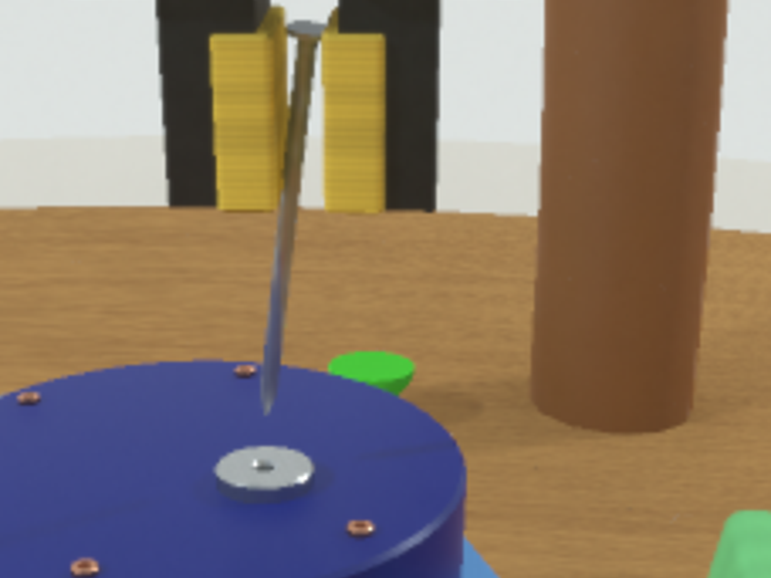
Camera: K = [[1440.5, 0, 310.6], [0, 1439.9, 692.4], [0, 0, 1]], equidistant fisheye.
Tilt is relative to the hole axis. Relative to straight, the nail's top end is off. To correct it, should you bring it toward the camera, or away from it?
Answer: away
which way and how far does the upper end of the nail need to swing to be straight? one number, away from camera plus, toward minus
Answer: +11°
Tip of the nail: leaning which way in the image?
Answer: Left
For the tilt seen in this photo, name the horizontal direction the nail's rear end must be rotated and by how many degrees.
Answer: Left, 6°
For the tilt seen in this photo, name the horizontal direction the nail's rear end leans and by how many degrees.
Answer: Right, 6°
